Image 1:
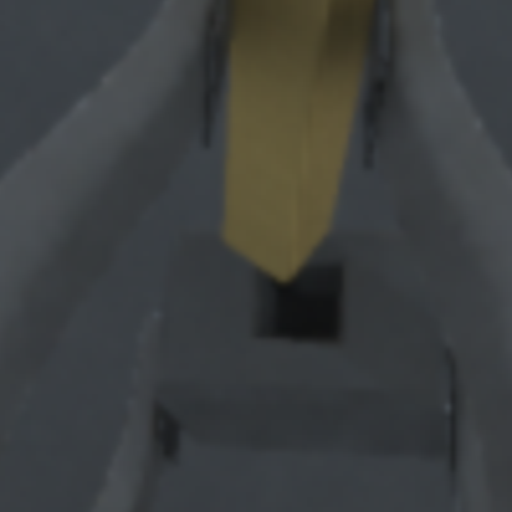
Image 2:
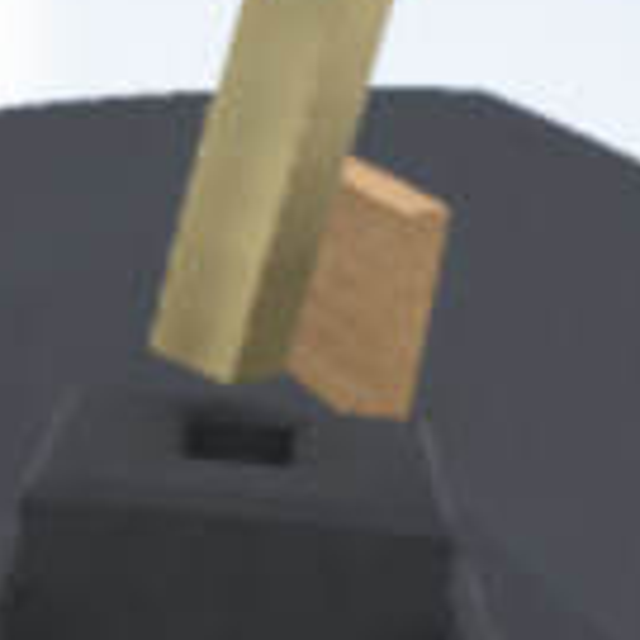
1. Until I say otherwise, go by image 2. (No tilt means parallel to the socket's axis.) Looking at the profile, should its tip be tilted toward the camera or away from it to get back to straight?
away

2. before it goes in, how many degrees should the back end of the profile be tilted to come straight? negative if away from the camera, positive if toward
+4°

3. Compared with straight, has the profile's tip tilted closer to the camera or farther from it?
Closer to the camera.

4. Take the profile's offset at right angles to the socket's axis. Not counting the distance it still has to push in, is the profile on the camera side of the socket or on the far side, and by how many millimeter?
On the far side, 10.5 mm.

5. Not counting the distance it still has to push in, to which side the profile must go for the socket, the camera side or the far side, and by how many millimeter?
To the camera side, 10.5 mm.

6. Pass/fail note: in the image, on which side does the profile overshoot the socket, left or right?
Left

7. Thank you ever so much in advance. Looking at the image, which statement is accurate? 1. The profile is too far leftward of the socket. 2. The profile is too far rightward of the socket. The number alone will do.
1

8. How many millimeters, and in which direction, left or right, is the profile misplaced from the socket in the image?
4.3 mm, left

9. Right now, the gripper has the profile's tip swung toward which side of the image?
Left

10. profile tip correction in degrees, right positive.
10

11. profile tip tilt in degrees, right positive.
-10
